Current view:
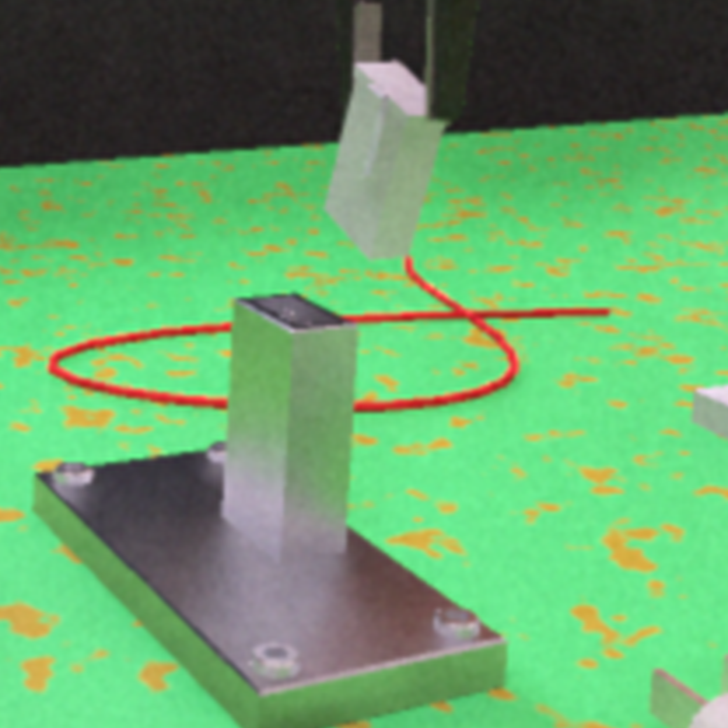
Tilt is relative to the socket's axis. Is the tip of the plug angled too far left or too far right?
Too far left
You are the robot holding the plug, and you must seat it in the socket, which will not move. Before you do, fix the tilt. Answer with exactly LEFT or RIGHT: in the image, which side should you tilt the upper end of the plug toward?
LEFT
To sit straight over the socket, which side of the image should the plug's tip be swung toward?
Right
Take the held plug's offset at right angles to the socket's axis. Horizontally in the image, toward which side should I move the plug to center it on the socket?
The left.
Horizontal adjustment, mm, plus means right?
-10.8 mm
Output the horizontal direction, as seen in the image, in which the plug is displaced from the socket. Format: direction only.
right
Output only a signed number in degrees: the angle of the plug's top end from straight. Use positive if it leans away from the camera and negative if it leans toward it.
-18
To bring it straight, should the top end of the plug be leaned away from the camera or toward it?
Lean it 18 degrees away from the camera.
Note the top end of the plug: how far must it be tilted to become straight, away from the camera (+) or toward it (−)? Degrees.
18°
